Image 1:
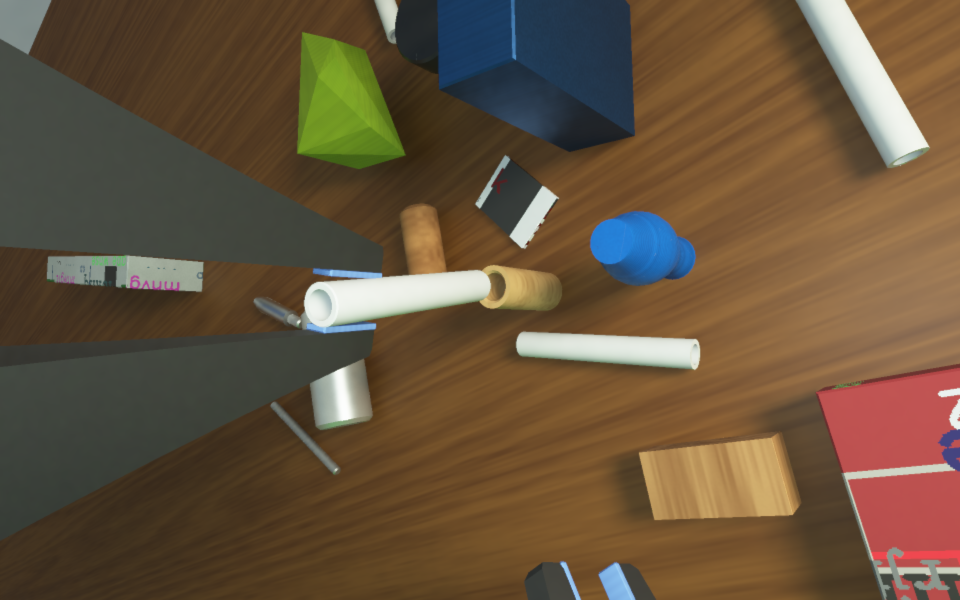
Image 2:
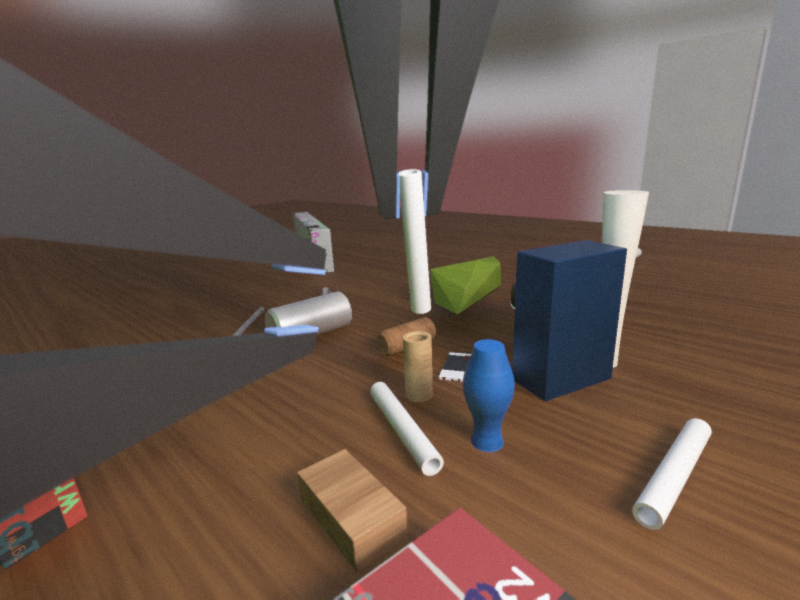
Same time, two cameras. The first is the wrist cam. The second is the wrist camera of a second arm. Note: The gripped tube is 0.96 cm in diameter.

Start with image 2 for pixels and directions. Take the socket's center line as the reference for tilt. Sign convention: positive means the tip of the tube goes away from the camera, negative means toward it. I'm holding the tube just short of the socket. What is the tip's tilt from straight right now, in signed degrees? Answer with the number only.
11.0
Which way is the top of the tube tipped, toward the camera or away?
toward
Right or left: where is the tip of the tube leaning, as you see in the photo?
right
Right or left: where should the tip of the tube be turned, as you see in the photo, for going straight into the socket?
left
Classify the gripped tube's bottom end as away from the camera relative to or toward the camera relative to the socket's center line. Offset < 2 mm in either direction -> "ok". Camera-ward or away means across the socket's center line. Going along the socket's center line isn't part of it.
toward
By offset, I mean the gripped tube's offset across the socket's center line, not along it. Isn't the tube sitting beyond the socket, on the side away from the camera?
No
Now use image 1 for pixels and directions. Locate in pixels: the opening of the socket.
(492, 286)
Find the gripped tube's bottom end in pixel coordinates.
(476, 285)
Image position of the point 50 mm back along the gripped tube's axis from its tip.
(369, 298)
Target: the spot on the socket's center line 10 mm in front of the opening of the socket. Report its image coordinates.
(473, 285)
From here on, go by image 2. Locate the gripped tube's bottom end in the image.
(421, 308)
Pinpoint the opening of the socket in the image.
(417, 336)
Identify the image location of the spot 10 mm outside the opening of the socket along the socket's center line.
(416, 318)
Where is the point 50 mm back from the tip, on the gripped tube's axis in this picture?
(412, 208)
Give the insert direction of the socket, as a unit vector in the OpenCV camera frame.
[0.05, 0.94, 0.32]
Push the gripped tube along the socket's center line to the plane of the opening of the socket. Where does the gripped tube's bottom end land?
(422, 342)
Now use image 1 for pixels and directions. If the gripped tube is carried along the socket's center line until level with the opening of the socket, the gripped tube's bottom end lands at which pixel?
(511, 288)
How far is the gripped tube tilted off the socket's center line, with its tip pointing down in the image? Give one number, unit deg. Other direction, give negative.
-6.0
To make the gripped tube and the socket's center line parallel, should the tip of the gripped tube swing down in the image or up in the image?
down
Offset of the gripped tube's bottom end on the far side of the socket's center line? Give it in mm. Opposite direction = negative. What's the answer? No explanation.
-8
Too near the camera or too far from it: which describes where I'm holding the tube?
Too near the camera.
